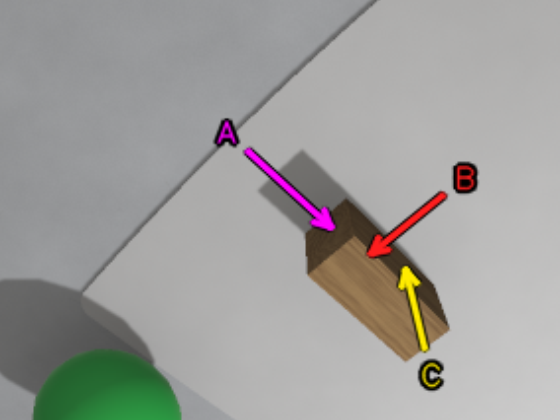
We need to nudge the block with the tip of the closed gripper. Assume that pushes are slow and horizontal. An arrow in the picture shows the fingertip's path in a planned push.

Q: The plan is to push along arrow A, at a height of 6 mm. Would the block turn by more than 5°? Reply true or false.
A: false
